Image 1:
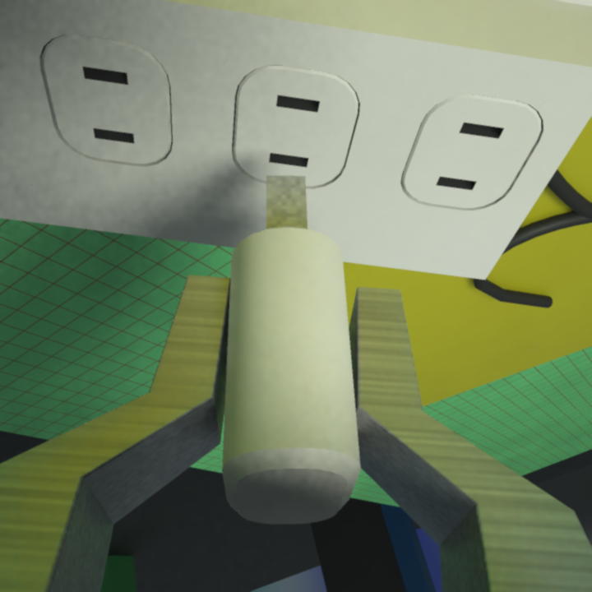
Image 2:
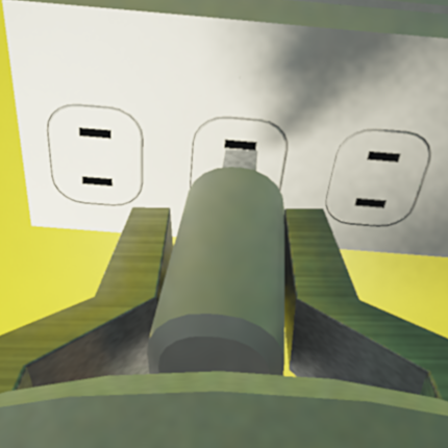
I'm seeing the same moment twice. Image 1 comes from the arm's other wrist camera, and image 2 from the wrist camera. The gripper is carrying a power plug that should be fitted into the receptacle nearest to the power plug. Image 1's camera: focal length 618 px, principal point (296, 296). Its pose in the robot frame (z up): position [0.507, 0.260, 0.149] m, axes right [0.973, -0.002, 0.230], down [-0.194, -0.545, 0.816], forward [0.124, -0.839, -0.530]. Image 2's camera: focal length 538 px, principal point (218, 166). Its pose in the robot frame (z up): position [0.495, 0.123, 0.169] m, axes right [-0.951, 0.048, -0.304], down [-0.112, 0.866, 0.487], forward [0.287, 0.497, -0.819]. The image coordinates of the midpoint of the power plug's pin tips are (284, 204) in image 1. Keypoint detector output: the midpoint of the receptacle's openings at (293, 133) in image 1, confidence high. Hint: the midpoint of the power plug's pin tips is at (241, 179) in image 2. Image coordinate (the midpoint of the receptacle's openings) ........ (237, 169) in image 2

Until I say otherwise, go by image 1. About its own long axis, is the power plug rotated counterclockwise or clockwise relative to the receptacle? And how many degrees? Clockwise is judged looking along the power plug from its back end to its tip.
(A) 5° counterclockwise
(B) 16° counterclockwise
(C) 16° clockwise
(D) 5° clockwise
A
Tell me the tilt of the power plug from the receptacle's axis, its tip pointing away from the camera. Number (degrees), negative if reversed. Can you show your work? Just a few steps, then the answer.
Tip at (284, 204)
50 mm back along its center line: (290, 497)
If it were straight, that would be at (258, 495)
The difference has a component of 0.8 px farther from the camera
At about 2.47 px/mm, that's 0.8 / 2.47 = 0.3 mm
Its back end leans asin(0.3 / 50) = 0° that way
Final answer: 0
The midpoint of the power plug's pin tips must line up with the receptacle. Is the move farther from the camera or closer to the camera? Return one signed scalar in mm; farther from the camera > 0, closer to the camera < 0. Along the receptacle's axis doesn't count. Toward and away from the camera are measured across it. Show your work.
Image 1: tip at (284, 204), receptacle at (293, 133)
Image 2: tip at (241, 179), receptacle at (237, 169)
Let g be the gap along the axis, d the offset away from image 1's camera, and s the offset to the right in image 1
s ≈ -0.4 mm
In image 1 it looks 11.9 mm out along the axis: 0.64 g + 0.76 d = 11.9
In image 2 it looks 2.1 mm out along the axis: 0.54 g - 0.84 d - 0.05 s = 2.1
Solving: g = 12.2 mm, d = 5.4 mm
Final answer: -5.4
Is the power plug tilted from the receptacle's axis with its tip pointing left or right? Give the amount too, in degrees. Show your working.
Tip at (284, 204)
50 mm back along its center line: (290, 497)
If it were straight, that would be at (258, 495)
The difference has a component of 32.2 px right
At about 7.96 px/mm, that's 32.2 / 7.96 = 4.0 mm
Its back end leans asin(4.0 / 50) = 5° that way, so its tip points left
Final answer: Left, 5°
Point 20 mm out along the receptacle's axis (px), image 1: (285, 217)
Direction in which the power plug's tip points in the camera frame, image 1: [-0.02, -0.82, 0.57]
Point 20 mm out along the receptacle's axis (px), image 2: (238, 224)
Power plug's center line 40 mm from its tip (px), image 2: (222, 335)
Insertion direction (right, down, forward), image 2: [0.02, -0.53, 0.85]
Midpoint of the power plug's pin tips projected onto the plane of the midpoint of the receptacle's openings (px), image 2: (240, 149)
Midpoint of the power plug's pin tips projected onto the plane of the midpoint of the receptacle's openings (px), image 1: (289, 155)
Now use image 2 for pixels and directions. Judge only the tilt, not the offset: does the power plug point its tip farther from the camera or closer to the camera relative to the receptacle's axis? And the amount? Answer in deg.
Farther, 1°
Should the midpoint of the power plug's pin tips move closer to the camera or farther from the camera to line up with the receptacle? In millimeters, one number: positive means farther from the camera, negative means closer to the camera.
5.2
